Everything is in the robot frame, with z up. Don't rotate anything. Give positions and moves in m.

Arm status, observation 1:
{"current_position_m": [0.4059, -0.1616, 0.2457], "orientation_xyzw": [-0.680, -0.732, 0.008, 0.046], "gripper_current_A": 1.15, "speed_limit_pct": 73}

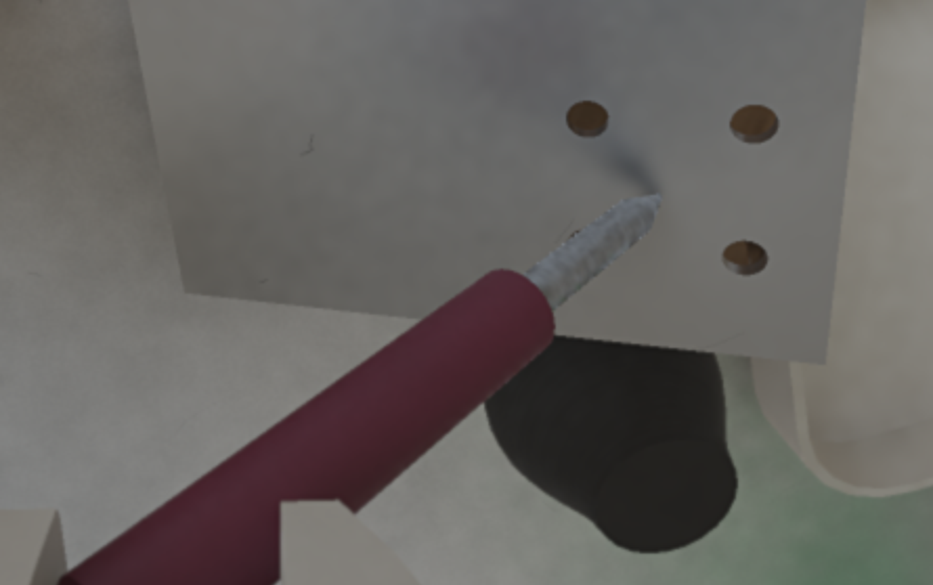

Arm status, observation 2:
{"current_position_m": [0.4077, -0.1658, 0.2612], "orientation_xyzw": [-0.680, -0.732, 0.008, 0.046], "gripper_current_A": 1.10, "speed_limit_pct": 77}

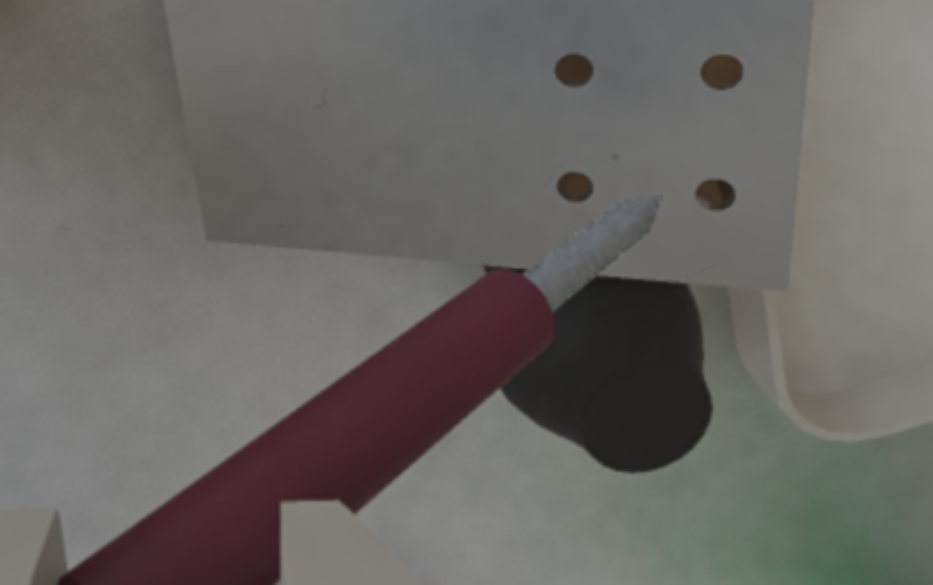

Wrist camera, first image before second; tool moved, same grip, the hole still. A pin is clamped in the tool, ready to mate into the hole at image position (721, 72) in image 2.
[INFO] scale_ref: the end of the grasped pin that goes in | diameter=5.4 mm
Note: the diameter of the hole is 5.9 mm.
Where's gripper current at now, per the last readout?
1.10 A
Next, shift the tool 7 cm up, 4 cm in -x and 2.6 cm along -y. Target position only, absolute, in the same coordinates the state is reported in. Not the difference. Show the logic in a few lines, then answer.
Now at [0.4077, -0.1658, 0.2612]
Move by [-0.0400, -0.0260, 0.0700]
x: 0.4077 - 0.0400 = 0.3677
y: -0.1658 - 0.0260 = -0.1918
z: 0.2612 + 0.0700 = 0.3312
Answer: [0.3677, -0.1918, 0.3312]
